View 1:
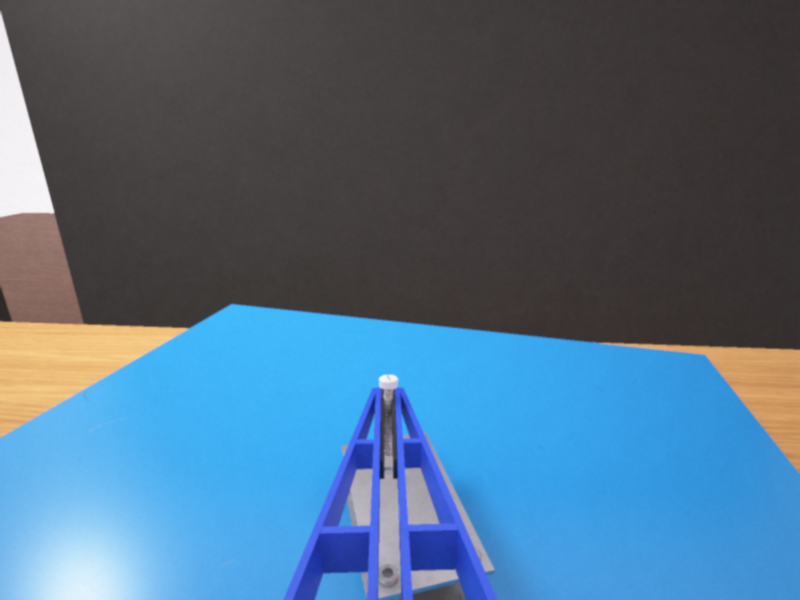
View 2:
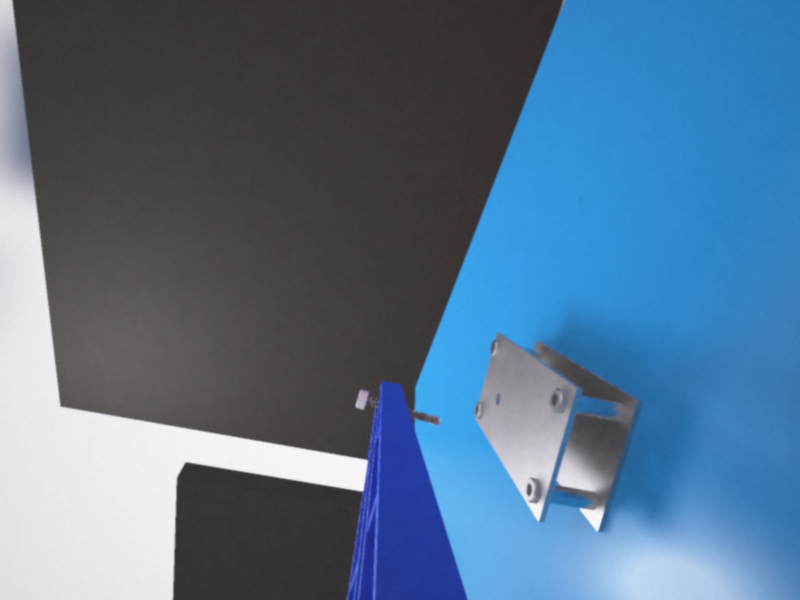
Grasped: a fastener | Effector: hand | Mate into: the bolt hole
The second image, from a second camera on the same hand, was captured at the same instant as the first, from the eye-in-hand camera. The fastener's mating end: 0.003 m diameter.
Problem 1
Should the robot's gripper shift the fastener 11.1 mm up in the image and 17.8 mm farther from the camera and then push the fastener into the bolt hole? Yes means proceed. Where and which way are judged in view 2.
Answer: No. Tilt the fastener's back end 5° down in the image and 6° closer to the camera, pivoting on its leading end. Then make that move, and push it straight in.
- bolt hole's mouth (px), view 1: (388, 470)
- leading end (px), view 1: (387, 454)
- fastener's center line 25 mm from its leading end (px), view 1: (388, 383)
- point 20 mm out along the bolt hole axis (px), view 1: (387, 427)
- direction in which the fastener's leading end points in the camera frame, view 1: [-0.02, 0.97, 0.23]
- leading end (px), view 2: (439, 421)
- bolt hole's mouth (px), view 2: (498, 399)
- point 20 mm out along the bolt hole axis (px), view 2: (445, 388)
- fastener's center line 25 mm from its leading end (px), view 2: (363, 399)
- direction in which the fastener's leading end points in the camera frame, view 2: [0.96, 0.28, 0.00]
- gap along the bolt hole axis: 24.8 mm
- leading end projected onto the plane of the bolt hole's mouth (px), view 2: (513, 435)
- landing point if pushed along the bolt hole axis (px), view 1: (387, 513)

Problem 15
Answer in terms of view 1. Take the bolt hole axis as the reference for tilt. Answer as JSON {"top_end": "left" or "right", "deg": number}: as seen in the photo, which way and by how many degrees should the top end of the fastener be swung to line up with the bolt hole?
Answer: {"top_end": "left", "deg": 2}

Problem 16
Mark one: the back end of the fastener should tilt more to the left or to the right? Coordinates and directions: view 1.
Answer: left
